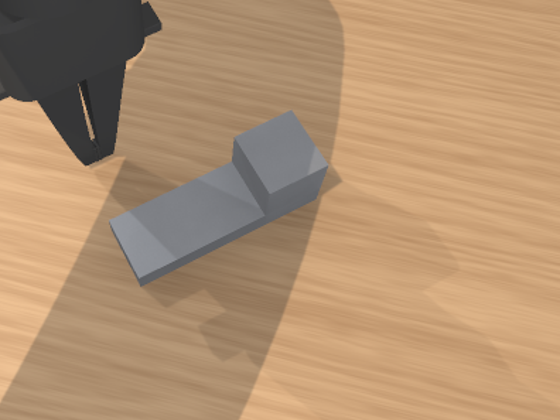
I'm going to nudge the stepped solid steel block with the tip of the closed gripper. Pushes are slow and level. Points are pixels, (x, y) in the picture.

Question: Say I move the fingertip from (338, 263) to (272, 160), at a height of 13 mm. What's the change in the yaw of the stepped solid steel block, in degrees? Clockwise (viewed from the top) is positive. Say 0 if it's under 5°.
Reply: -25
